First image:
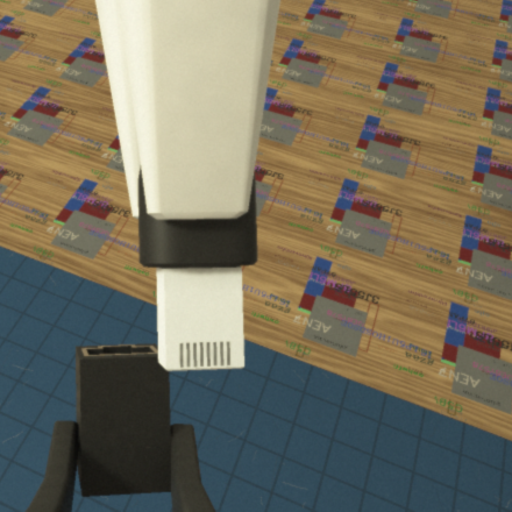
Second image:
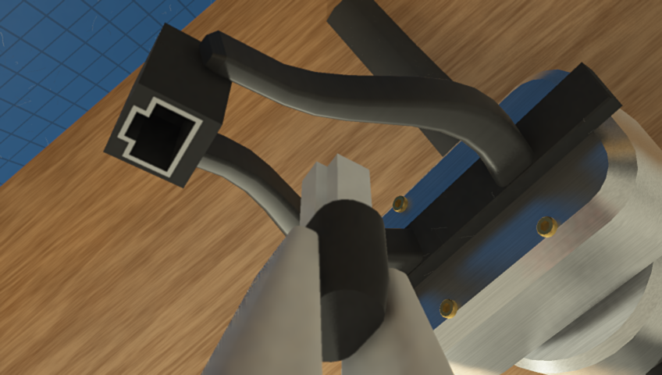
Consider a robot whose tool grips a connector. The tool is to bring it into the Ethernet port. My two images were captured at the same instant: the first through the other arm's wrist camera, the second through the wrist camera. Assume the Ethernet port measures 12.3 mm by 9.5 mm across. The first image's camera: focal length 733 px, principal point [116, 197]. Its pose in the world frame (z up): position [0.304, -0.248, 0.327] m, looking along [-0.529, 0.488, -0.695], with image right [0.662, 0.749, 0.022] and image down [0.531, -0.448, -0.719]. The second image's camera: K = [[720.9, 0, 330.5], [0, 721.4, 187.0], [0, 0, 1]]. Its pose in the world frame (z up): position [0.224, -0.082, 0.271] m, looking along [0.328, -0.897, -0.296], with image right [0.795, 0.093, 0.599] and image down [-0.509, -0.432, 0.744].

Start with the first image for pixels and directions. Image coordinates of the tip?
[200, 365]

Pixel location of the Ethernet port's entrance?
[119, 350]

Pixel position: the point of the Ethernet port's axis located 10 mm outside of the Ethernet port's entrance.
[118, 297]

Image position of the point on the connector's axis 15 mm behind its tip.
[198, 265]

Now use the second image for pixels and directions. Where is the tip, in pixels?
[335, 183]

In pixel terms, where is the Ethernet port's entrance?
[161, 138]

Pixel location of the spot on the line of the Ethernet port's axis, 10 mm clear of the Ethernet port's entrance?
[150, 172]

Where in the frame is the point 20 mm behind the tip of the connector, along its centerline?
[336, 260]

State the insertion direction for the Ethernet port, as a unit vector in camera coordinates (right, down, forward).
[0.00, -0.60, 0.80]

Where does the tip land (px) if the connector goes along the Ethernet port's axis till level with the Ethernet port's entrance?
[335, 176]

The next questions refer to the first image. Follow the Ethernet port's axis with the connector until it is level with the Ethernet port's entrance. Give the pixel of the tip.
[200, 380]

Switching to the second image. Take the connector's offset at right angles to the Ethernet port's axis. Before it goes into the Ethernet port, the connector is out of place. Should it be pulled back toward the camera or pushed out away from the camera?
Pulled back

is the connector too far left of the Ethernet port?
no

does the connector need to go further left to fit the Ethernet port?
yes

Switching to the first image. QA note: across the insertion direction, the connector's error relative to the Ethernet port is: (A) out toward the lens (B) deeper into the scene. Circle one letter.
A

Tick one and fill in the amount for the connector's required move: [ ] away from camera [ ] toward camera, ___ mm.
Away from camera, 28.3 mm
